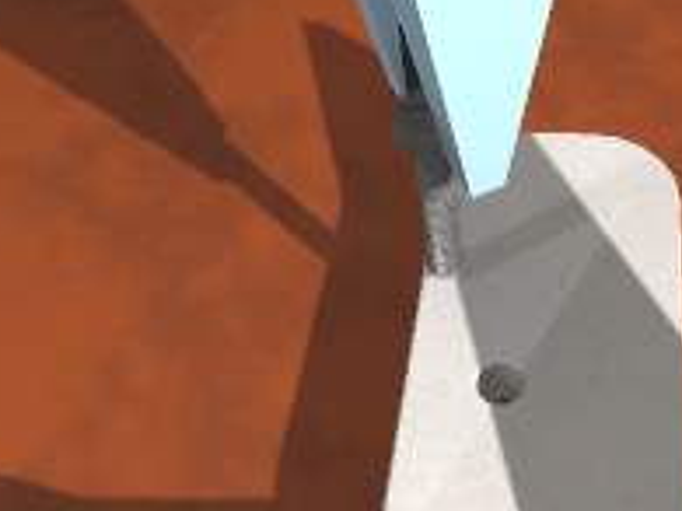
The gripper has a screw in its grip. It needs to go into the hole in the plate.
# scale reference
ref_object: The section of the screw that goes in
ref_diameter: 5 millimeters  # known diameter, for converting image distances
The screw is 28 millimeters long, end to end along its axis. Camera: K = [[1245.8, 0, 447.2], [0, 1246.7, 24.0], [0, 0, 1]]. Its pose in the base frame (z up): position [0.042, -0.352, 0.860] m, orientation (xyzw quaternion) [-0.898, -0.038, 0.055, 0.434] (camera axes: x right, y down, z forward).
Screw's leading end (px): (446, 264)
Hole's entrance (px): (499, 382)
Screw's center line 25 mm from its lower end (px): (432, 125)
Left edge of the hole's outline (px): (476, 384)
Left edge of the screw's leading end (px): (428, 266)
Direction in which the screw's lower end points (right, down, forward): [0.07, 0.78, 0.62]
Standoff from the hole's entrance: 2 mm
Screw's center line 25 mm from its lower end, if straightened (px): (432, 125)
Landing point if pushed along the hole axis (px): (447, 276)

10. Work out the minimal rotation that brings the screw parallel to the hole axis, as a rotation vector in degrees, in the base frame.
[0, 0, 0]

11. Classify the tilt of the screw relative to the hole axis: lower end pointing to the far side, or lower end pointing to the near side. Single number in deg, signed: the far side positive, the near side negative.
0

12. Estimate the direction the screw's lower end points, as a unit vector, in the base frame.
[0.00, 0.00, -1.00]

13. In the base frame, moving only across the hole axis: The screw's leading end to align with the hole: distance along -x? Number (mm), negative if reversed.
-8

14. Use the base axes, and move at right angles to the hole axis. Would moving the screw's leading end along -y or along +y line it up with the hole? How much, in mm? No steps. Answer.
-y, 16 mm

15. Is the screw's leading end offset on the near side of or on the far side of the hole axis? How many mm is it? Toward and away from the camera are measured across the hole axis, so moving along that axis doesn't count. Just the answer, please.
Far side, 17 mm

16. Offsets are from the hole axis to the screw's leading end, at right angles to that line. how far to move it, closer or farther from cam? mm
closer, 17 mm
